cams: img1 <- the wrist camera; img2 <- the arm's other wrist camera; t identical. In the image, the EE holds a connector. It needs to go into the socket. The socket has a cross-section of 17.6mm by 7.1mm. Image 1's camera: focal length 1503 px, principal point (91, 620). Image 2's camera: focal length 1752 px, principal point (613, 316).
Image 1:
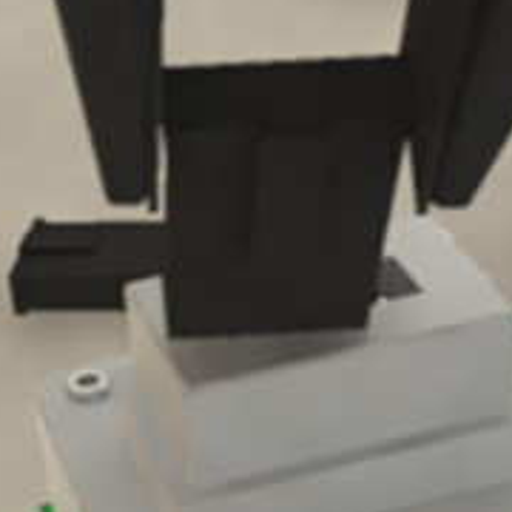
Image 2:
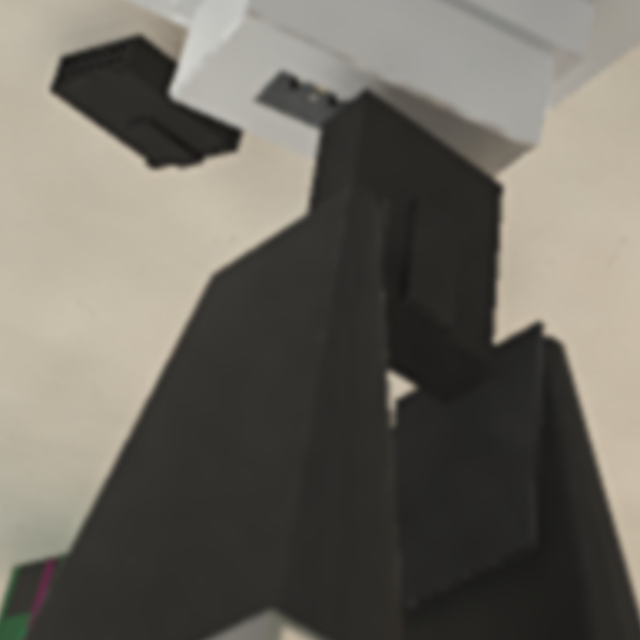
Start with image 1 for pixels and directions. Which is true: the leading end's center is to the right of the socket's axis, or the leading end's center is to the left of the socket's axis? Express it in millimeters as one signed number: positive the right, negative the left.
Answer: -5
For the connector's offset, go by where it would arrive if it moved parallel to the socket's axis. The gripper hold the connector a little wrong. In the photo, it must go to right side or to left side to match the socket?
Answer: Right side
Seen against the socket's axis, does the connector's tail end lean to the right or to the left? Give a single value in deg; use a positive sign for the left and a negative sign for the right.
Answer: -7
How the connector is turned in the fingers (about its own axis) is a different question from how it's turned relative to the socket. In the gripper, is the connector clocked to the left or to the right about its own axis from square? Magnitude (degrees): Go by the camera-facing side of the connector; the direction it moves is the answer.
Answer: right, 5°
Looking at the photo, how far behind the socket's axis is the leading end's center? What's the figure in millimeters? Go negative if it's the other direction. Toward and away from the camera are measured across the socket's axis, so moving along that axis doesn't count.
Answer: -4
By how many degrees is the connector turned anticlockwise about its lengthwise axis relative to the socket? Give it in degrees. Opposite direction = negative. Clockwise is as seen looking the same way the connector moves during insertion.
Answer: -12
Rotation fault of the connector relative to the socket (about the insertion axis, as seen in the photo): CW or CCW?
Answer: CW
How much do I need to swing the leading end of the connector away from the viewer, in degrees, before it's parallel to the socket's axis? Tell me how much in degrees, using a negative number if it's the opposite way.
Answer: -17
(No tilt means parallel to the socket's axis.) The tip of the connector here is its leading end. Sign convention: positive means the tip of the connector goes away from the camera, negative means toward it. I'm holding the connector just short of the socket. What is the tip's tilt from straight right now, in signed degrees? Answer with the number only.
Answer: 17
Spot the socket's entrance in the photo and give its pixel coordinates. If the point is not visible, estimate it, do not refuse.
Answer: (314, 295)
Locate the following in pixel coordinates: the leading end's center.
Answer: (262, 308)
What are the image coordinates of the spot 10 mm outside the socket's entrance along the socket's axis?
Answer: (312, 191)
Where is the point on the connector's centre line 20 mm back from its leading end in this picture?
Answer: (284, 123)
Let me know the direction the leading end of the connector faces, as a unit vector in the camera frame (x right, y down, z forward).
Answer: [0.02, 0.51, 0.86]
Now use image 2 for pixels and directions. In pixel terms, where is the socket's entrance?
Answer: (352, 124)
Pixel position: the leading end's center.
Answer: (414, 152)
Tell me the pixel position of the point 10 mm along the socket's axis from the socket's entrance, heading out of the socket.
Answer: (328, 216)
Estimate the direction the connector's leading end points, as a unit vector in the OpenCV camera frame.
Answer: [0.00, -0.75, 0.66]
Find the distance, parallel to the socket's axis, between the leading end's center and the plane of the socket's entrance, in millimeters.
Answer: 2 mm
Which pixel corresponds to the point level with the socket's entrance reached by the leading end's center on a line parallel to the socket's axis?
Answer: (417, 137)
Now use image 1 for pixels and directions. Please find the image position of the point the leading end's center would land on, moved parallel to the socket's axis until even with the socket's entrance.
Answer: (263, 325)
